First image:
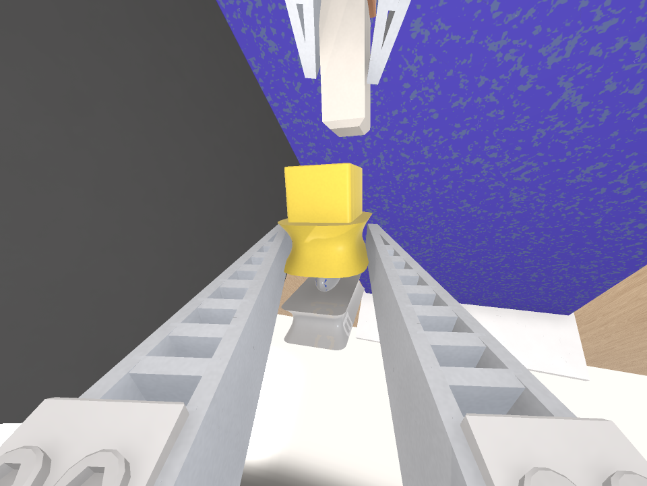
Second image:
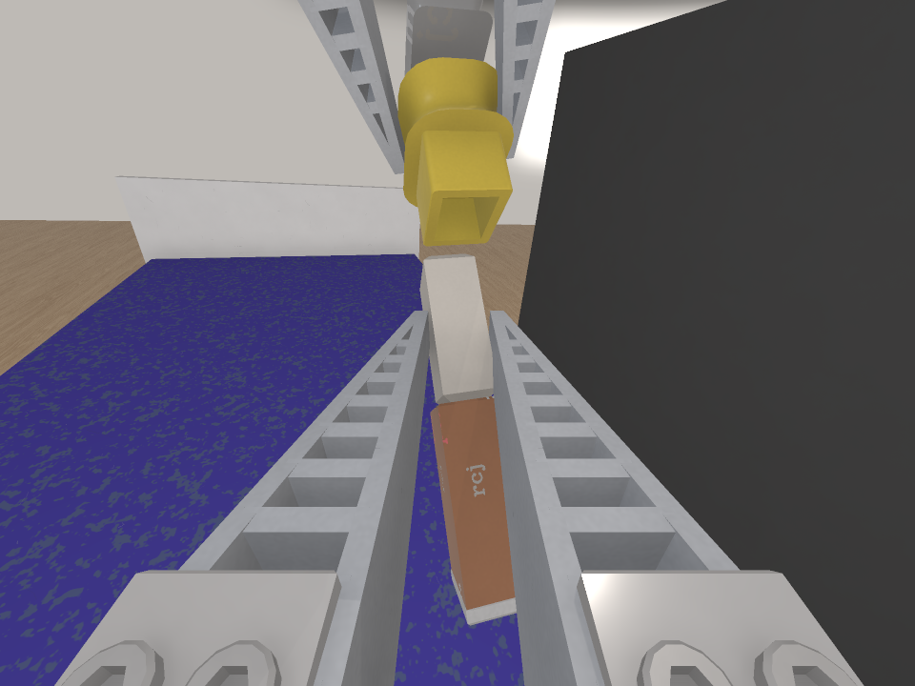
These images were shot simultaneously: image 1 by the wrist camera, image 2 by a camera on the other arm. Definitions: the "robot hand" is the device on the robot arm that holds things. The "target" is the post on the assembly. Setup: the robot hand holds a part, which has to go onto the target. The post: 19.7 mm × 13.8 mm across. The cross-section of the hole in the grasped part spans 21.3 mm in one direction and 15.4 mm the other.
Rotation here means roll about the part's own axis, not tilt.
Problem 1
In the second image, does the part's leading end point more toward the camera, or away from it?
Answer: toward
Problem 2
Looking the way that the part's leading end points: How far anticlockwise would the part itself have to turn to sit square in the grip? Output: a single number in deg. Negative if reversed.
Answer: -15
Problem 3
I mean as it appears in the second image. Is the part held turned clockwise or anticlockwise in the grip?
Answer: clockwise
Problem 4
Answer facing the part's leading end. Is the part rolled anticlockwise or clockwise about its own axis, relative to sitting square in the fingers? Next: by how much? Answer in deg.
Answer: 15° clockwise
